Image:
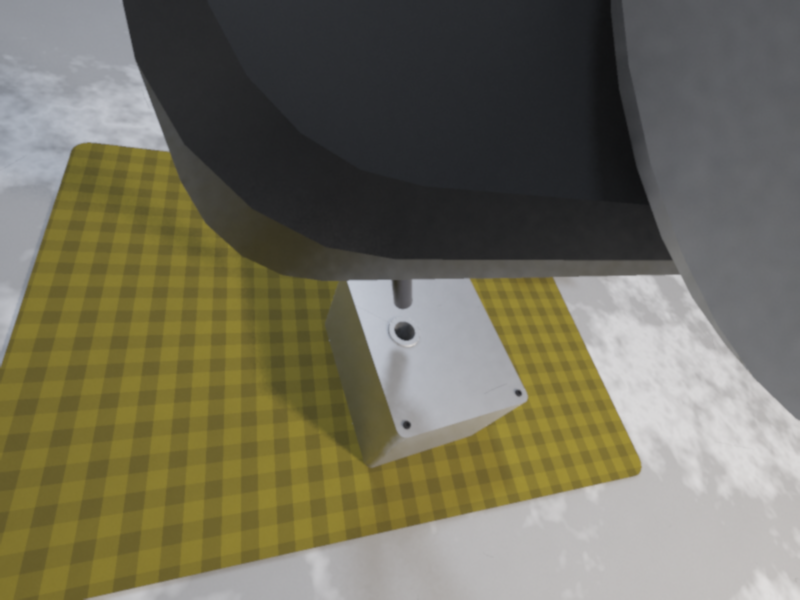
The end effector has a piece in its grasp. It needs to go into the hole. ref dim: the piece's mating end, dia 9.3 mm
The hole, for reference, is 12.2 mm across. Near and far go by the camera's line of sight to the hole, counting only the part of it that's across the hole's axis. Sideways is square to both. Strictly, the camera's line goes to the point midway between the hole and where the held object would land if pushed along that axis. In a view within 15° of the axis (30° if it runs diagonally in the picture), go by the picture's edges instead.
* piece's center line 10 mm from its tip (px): (402, 290)
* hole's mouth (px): (404, 331)

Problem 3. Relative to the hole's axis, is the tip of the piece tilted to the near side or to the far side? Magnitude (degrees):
15° to the far side

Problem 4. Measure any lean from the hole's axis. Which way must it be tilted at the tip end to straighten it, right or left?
left

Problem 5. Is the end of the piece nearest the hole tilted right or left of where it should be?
right

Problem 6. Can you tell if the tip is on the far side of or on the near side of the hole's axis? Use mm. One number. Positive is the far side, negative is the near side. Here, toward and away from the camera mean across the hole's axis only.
-5.6

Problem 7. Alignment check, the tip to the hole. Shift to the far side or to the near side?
far side
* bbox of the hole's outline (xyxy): [394, 321, 415, 341]
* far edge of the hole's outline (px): (409, 323)
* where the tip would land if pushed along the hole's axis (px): (386, 329)
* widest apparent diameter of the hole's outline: 22 px
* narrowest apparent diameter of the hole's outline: 18 px
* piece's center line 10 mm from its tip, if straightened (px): (409, 288)
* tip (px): (403, 300)
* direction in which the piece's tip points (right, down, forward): [0.04, 0.47, 0.88]
